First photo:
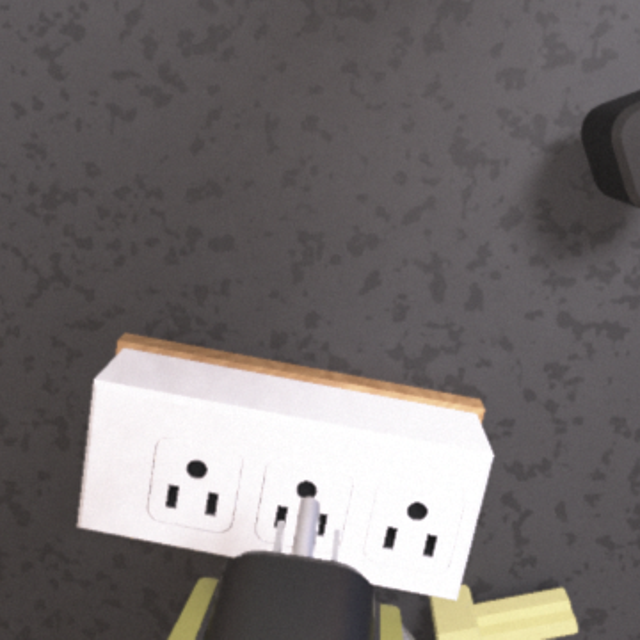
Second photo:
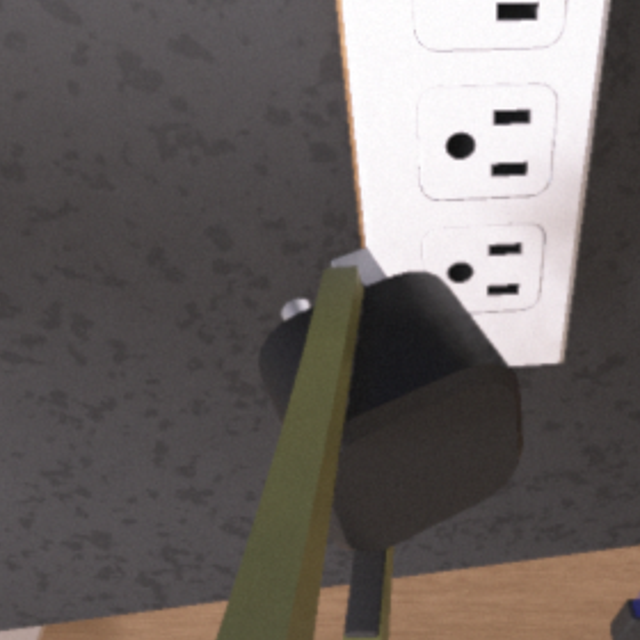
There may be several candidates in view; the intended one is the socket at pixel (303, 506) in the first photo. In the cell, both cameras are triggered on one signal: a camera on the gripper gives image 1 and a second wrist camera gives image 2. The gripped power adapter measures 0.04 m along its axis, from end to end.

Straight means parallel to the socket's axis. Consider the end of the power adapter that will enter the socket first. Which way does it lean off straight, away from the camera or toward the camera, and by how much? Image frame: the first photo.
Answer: Toward the camera, 21°
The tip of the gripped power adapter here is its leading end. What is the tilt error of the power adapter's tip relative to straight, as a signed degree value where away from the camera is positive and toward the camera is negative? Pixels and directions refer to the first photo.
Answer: -21°
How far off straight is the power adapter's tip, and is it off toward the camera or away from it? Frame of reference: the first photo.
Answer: 21°, toward the camera
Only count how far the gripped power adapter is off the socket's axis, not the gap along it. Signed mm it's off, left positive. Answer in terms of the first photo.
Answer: -1.9 mm
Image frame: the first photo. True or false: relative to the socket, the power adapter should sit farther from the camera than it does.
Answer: True
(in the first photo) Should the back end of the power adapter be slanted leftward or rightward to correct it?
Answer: It should be slanted rightward.
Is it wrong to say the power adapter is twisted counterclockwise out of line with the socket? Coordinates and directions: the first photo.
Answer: No
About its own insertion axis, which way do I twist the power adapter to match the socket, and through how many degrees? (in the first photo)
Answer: Clockwise, through 6 degrees.
